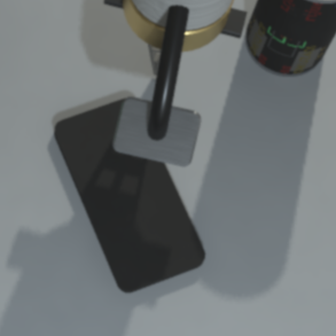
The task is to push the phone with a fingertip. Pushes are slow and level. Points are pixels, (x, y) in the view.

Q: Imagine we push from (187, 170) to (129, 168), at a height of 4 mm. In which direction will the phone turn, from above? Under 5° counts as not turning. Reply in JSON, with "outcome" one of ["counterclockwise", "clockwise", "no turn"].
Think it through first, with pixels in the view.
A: In the view, it goes mostly left.
The center of mass is at (127, 192).
The push's line passes above the center of mass.
Pushing left, above the center of mass, turns it counterclockwise.
Answer: {"outcome": "counterclockwise"}
